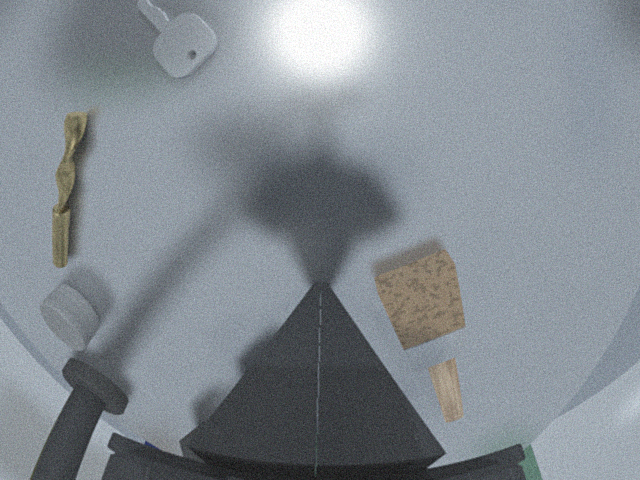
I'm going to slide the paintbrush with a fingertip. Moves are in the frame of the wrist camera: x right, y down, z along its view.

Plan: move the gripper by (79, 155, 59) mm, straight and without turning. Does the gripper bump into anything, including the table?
No
